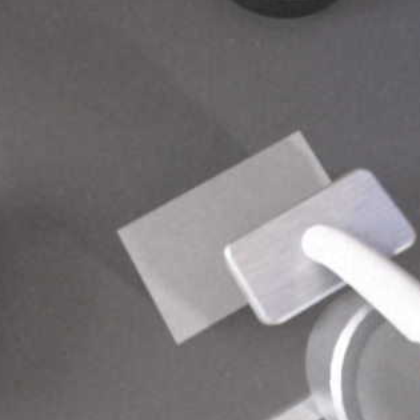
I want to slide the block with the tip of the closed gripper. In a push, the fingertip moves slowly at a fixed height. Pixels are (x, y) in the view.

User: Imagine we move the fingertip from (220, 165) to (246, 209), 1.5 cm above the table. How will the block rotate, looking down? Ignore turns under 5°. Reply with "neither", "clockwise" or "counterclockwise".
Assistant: clockwise
